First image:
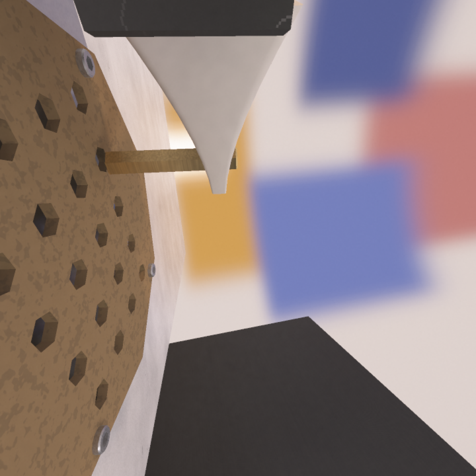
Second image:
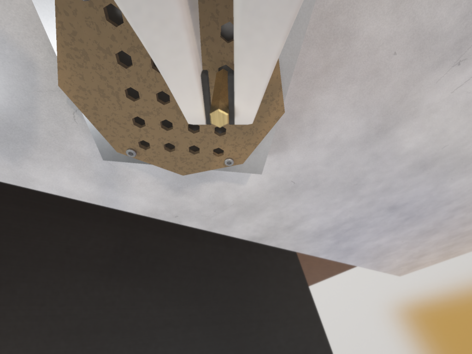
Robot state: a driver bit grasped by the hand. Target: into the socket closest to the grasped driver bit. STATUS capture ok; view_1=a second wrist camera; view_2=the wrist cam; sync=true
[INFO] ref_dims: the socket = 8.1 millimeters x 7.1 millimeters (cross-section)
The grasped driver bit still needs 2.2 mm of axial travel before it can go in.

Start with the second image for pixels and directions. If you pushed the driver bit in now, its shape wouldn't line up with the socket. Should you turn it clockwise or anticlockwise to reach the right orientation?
Turn it clockwise.
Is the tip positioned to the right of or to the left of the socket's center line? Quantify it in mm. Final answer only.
1 mm left
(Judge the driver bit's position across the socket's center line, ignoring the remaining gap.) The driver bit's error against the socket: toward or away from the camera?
Away
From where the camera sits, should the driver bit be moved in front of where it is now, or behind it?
in front
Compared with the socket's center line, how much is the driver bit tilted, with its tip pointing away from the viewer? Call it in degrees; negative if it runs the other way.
1
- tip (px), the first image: x=109, y=163
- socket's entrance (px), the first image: x=101, y=159
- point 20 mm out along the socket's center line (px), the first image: x=166, y=158
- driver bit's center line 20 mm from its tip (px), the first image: x=173, y=160
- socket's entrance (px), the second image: x=225, y=73
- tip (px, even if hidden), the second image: x=223, y=76
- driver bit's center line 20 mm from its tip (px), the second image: x=221, y=94
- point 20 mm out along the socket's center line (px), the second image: x=223, y=91
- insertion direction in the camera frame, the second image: [0.00, -0.73, 0.68]
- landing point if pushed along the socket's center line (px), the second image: x=223, y=74
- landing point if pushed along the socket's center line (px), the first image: x=102, y=163
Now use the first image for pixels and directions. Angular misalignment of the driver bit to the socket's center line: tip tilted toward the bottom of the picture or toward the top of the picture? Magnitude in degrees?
1 degree down
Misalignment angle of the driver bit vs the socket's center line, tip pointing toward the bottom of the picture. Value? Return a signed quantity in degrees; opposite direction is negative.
1
